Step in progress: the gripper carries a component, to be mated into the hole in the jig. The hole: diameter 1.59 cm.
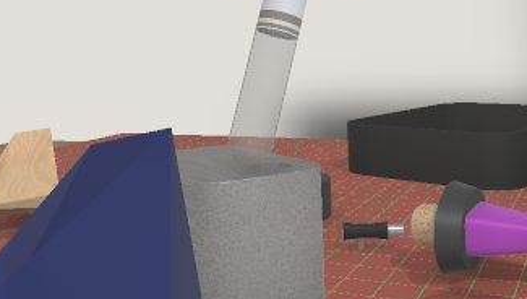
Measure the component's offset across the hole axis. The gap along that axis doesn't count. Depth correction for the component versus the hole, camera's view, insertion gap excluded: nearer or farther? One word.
farther
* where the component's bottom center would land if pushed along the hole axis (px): x=245, y=172

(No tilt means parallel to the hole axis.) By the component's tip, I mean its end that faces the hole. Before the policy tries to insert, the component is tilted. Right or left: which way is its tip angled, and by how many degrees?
Left, 16 degrees

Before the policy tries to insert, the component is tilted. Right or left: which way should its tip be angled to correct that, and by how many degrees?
Right, 16 degrees

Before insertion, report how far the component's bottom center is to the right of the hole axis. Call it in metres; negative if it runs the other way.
-0.0084

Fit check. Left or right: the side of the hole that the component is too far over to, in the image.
Left
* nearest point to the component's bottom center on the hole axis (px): x=269, y=159
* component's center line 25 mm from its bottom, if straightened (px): x=242, y=91

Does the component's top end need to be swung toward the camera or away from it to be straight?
The top end needs to be swung toward the camera.

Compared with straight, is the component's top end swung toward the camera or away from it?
The top end is swung away from the camera.
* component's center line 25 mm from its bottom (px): x=262, y=93
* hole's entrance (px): x=269, y=166
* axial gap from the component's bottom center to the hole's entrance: 0.0026 m
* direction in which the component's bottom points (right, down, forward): [-0.23, 0.95, -0.22]
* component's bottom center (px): x=245, y=165
